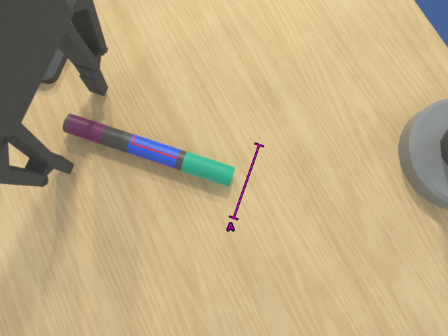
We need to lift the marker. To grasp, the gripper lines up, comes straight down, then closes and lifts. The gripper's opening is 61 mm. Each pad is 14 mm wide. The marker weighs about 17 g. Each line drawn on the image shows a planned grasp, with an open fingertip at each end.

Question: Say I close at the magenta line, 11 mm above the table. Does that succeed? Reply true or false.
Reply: false
